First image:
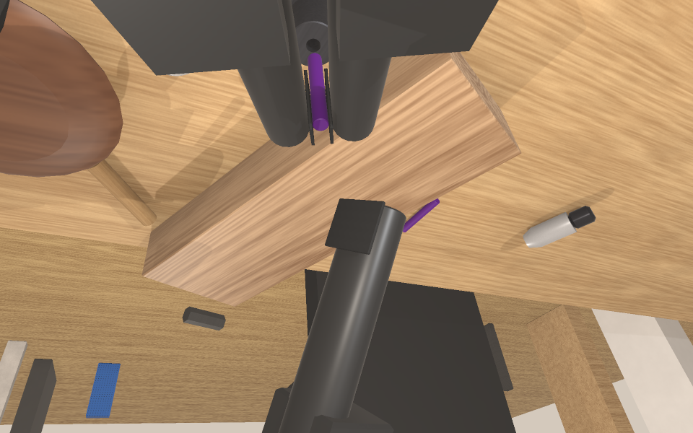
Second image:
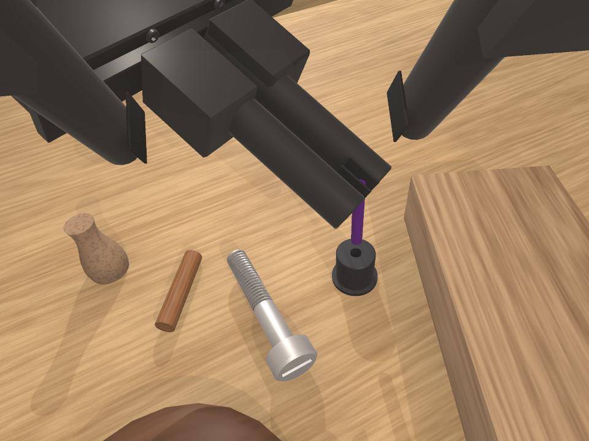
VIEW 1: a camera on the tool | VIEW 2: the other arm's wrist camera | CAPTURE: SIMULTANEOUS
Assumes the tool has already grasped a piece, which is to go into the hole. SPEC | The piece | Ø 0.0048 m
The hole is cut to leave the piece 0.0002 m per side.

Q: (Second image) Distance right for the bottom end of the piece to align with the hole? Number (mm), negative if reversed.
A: 0.0
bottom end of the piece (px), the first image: [314, 59]
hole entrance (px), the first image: [313, 45]
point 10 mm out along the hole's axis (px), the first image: [314, 62]
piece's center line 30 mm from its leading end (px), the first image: [320, 116]
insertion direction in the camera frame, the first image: [-0.10, -0.80, 0.59]
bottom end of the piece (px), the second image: [356, 241]
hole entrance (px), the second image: [355, 252]
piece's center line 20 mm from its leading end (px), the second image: [358, 208]
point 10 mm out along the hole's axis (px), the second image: [356, 238]
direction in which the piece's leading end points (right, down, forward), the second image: [0.08, 0.68, 0.73]
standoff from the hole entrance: 8.2 mm
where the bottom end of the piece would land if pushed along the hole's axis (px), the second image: [355, 252]
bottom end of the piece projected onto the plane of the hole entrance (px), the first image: [313, 45]
